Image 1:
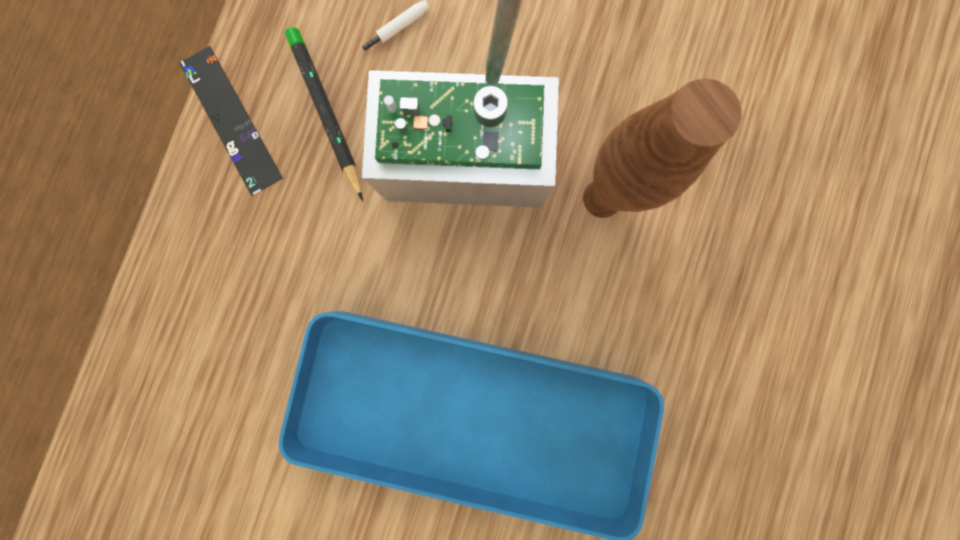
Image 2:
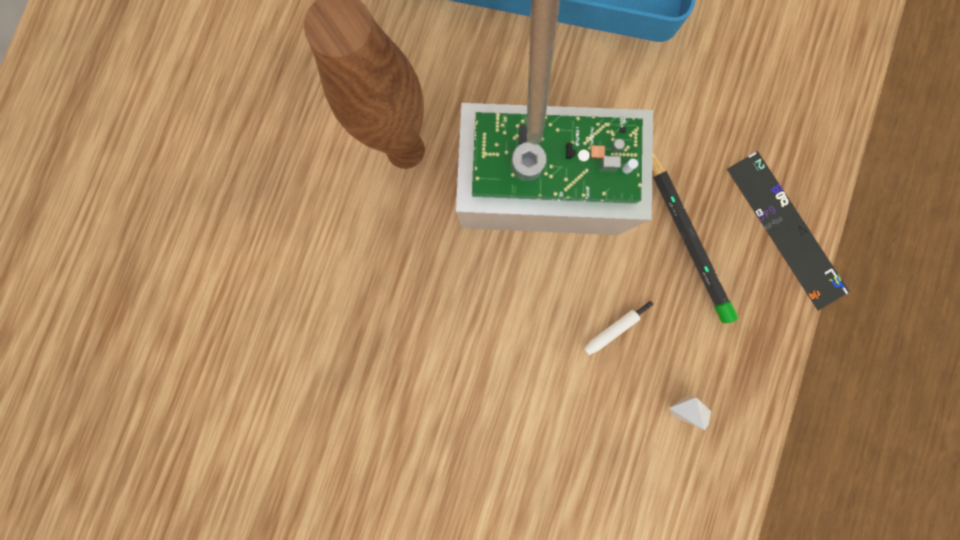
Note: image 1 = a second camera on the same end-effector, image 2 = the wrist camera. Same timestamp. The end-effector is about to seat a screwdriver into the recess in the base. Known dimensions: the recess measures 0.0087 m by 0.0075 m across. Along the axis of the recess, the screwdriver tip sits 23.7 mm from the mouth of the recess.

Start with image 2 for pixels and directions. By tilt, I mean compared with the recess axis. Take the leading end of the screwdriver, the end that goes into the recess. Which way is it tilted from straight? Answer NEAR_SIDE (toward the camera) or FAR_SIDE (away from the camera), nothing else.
NEAR_SIDE
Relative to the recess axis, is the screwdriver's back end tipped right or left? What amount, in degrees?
left, 7°
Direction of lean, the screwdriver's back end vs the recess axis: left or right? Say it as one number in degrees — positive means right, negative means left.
-7
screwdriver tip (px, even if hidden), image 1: (492,77)
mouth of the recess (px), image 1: (490,102)
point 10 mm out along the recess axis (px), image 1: (490,91)
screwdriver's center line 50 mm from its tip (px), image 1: (507,10)
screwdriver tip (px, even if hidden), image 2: (534,137)
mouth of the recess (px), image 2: (529,158)
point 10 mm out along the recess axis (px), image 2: (531,151)
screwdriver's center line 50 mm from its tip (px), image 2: (541,56)
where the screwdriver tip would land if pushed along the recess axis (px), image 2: (528,156)
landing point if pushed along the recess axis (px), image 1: (491,103)
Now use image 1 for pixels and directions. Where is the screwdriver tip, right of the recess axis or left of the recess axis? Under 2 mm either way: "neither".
neither
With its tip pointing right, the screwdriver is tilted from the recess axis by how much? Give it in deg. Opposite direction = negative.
-5
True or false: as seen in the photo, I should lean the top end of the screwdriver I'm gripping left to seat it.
True
